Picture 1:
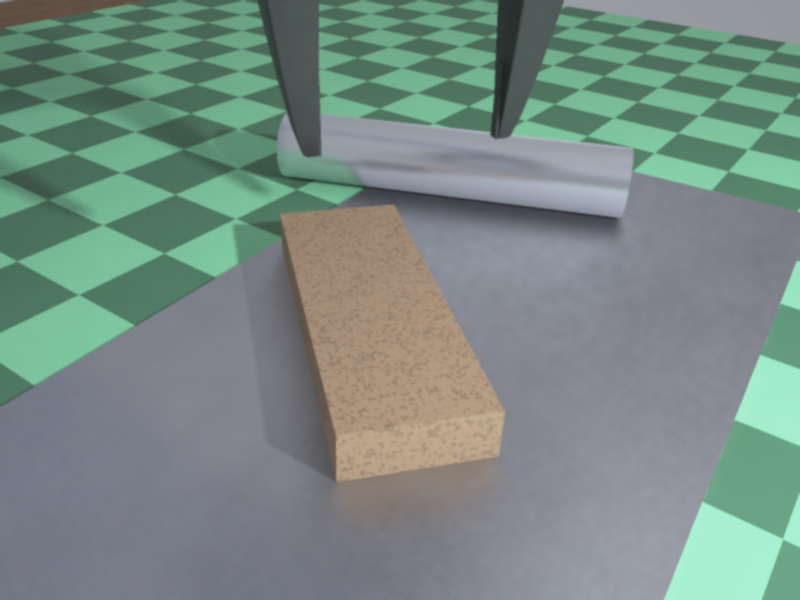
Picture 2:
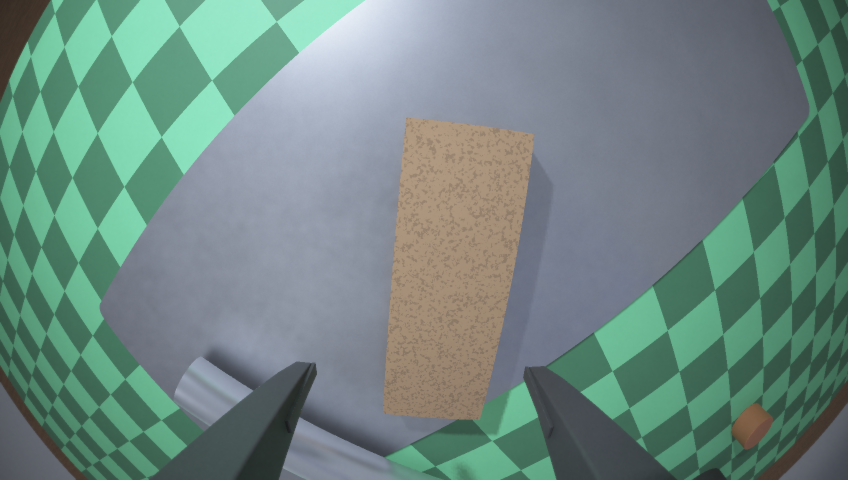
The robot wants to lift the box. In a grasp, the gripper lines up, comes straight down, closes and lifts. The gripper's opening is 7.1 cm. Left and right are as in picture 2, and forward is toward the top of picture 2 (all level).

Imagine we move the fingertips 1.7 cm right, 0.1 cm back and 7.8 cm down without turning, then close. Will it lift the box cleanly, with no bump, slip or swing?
Yes.
